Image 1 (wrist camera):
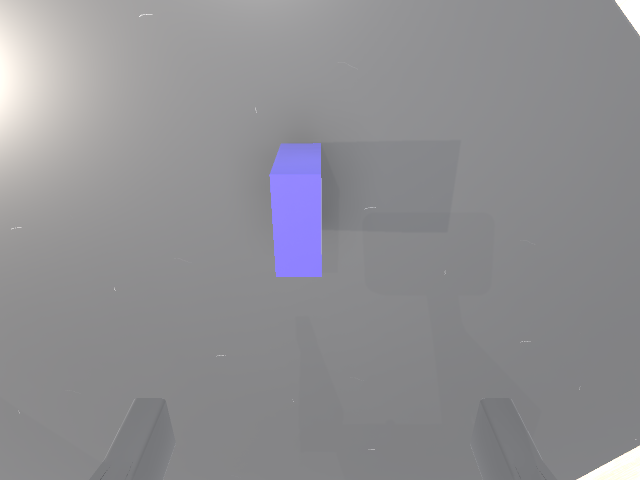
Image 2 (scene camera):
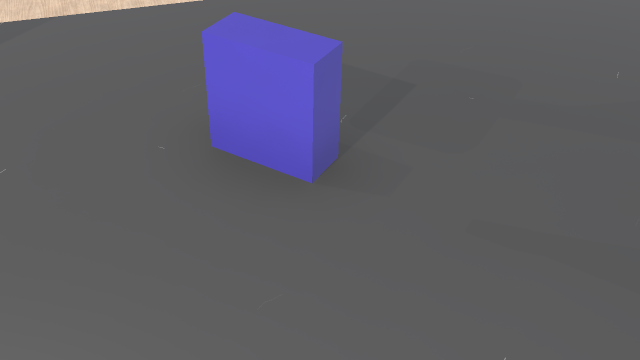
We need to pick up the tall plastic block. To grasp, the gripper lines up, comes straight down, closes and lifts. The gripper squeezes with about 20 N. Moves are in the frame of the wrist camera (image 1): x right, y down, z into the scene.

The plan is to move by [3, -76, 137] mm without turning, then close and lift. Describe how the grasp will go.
It's held firmly, and lifts cleanly.
